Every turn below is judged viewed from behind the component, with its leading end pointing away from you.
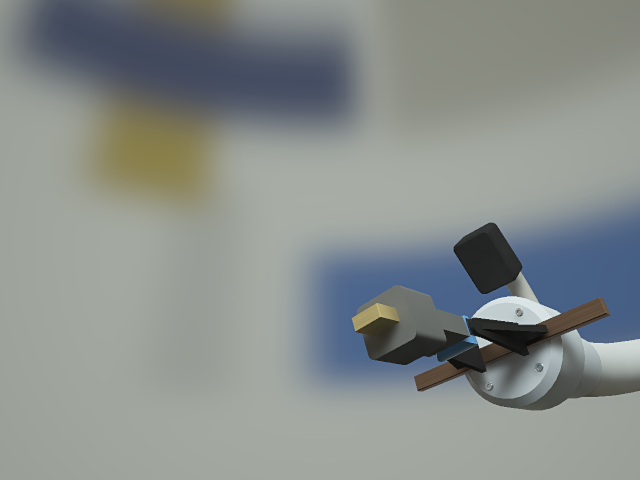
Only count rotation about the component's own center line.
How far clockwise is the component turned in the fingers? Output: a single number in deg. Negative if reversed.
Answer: 3
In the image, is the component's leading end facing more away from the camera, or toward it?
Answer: toward
